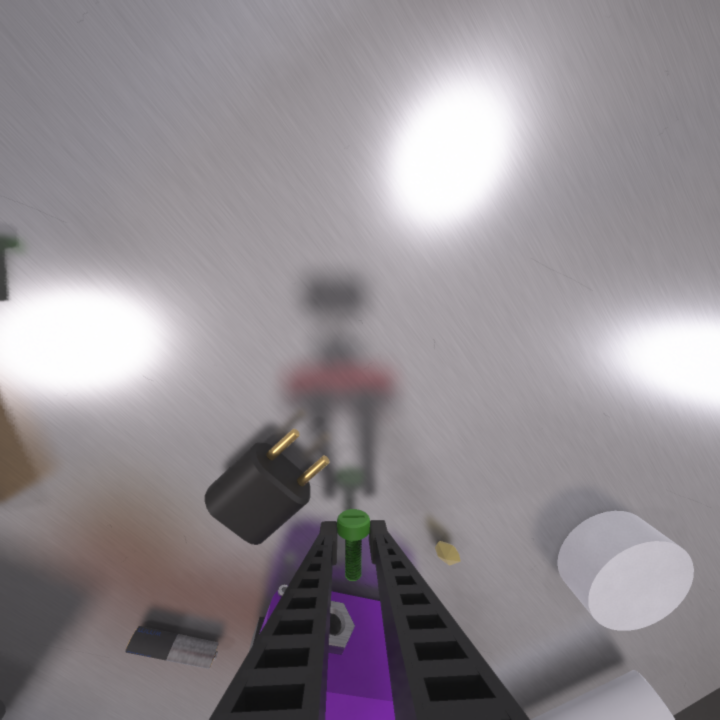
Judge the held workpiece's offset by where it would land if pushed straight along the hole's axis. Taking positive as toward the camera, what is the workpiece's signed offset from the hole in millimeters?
-0.8 mm

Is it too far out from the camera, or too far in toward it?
Too far out from the camera, 0.8 mm.

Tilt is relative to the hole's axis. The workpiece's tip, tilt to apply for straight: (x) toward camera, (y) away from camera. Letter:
y

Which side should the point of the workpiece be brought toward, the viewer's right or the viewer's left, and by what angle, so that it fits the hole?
The viewer's left, 21°

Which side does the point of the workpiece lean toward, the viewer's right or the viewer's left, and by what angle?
The viewer's right, 21°
